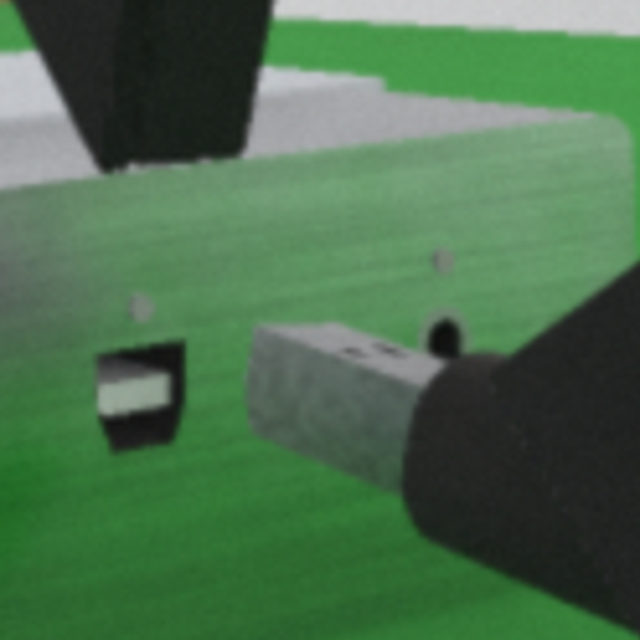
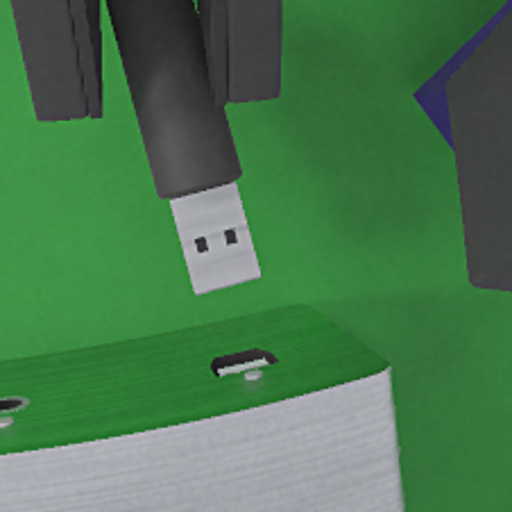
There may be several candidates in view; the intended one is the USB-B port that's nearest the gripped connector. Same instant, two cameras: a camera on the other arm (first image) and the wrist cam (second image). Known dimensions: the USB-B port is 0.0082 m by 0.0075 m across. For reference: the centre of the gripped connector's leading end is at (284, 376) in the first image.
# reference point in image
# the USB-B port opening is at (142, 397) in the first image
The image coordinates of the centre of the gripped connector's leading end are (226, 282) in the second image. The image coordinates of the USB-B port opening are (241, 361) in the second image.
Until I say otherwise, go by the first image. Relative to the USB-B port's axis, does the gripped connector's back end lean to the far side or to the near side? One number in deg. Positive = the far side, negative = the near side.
+7
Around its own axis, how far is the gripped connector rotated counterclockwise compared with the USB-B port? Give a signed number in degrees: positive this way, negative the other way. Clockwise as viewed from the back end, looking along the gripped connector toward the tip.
-8
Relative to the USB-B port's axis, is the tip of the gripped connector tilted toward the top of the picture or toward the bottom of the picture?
up
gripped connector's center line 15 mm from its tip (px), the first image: (505, 463)
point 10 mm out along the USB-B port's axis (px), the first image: (252, 434)
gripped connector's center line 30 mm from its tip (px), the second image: (162, 47)
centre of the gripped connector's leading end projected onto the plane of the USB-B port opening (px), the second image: (241, 372)
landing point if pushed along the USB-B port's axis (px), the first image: (150, 337)
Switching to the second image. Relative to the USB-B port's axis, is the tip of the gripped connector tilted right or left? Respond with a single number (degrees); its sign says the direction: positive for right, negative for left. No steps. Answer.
+6
